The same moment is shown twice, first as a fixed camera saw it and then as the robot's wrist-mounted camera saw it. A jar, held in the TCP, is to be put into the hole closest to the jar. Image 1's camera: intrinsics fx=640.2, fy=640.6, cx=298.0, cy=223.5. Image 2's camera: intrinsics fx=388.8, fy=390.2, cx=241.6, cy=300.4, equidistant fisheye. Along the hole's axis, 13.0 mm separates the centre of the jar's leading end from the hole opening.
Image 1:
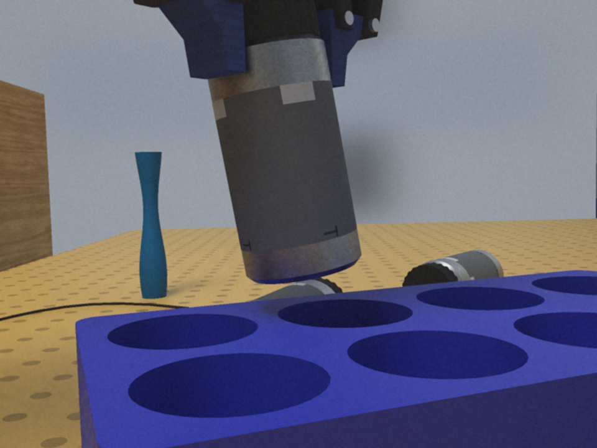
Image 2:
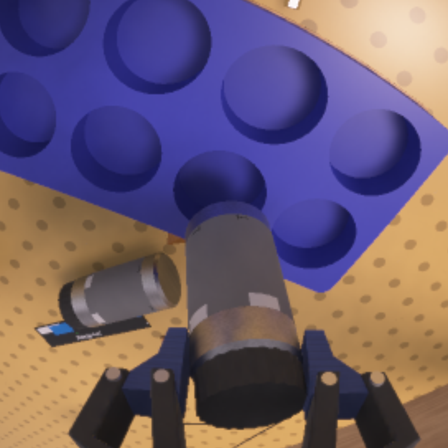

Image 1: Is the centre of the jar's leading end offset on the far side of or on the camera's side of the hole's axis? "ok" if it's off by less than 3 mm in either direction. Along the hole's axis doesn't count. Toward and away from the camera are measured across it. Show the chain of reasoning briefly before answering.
Image 1: leading end at [304, 270], hole at [344, 312]
Image 2: leading end at [227, 232], hole at [219, 193]
Let g be the gap along the axis, d the offset away from image 1's camera, and s the offset to the right in image 1
s ≈ -12.6 mm
In image 1 it looks 13.8 mm out along the axis: 0.98 g + 0.21 d + 0.01 s = 13.8
In image 2 it looks 5.9 mm across the axis (right is positive): -0.67 d - 0.75 s = 5.9
Solving: g = 13.1 mm, d = 5.3 mm
So: far side
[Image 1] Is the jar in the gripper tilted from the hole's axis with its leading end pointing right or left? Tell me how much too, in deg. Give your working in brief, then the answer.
Leading end at [304, 270]
50 mm back along its center line: [276, 117]
If it were straight, that would be at [301, 115]
The difference has a component of 24.3 px left
At about 3.12 px/mm, that's 24.3 / 3.12 = 7.8 mm
Its rear end leans asin(7.8 / 50) = 9° that way, so its leading end points right
So: 9° right
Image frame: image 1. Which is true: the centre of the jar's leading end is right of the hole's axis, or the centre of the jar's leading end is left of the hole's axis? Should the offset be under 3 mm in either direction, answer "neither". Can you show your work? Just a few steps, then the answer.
Leading end at [304, 270], hole at [344, 312]
Gap along the axis ≈ 13.0 mm
Pushed straight in, it lands at [305, 309]
Its miss has a component of 38.8 px left
Scale that way ≈ 3.09 px/mm
Offset = 38.8 / 3.09 = 12.6 mm
So: left
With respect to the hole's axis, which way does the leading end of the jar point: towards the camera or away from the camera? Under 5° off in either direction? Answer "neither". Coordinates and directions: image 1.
neither
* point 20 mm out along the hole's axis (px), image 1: [343, 249]
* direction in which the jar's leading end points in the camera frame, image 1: [0.18, 0.98, 0.11]
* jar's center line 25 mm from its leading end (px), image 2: [233, 272]
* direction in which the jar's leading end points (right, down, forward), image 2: [-0.12, -0.77, 0.63]
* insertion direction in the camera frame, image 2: [0.02, -0.71, 0.70]
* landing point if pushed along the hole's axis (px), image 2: [229, 216]
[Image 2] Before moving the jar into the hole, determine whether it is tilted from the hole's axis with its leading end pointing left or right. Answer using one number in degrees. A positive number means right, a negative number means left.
-8
